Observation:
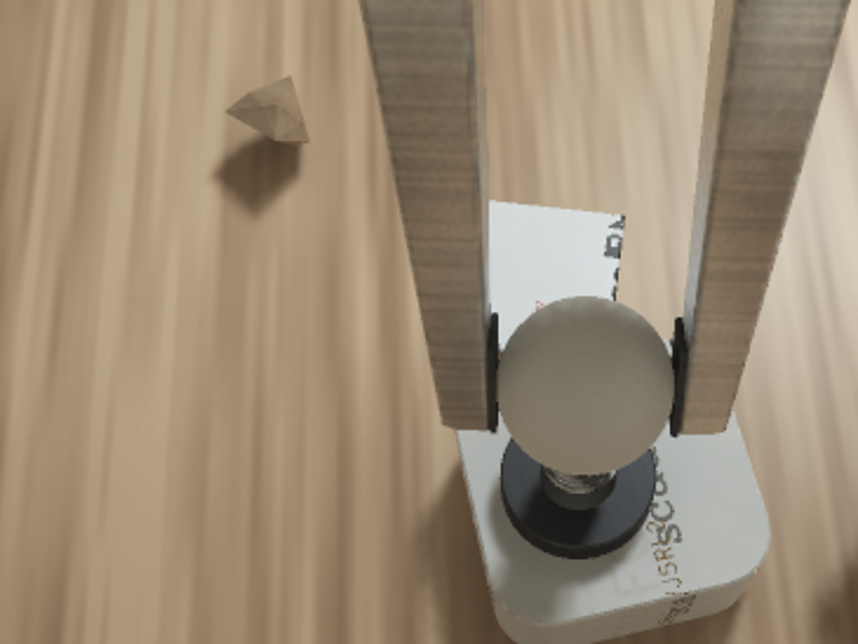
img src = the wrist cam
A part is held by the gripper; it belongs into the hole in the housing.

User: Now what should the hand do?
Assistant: It's lined up and straight, so guide it straight in.
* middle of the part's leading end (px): [580, 460]
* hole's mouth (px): [578, 473]
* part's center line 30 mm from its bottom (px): [586, 374]
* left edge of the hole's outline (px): [539, 470]
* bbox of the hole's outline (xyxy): [539, 437, 616, 509]
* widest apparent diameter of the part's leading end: 73 px
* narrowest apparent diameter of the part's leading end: 68 px
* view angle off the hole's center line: 21°
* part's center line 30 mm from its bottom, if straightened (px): [586, 374]
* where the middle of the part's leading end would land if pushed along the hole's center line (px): [579, 474]
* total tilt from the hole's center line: 0°
